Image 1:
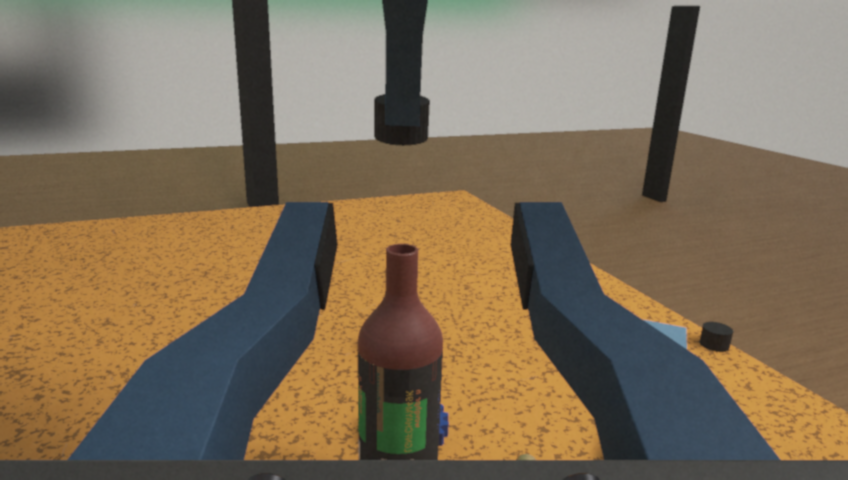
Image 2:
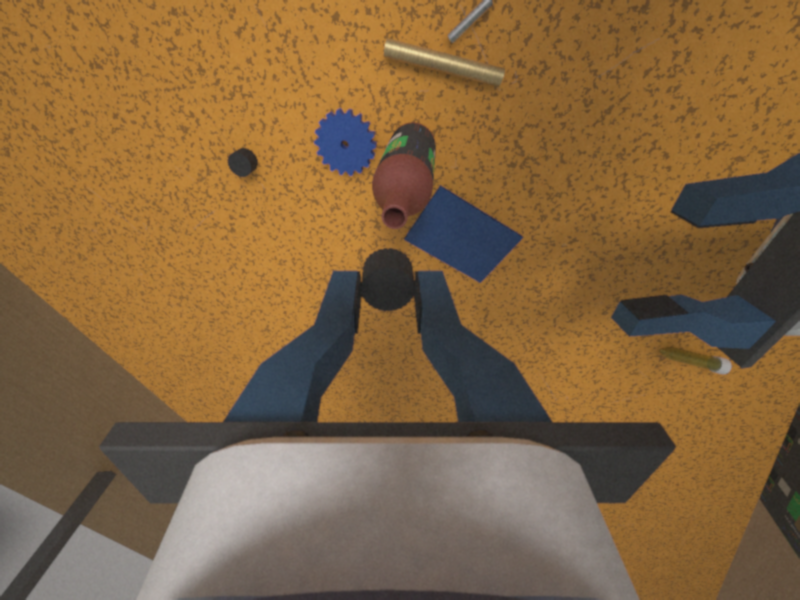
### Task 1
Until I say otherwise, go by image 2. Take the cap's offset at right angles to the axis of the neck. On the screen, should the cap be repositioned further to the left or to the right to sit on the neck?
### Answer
It should be repositioned further to the left.
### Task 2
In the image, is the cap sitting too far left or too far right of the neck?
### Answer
Right
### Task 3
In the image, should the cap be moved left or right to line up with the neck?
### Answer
Left
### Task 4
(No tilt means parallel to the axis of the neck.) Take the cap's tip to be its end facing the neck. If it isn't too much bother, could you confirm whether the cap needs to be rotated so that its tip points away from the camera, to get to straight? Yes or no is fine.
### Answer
No
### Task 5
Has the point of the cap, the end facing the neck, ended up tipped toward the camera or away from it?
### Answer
Away from it
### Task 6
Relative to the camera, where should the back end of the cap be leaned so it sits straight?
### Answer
Away from the camera
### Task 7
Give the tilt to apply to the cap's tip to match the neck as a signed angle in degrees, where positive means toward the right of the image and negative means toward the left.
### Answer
+7°
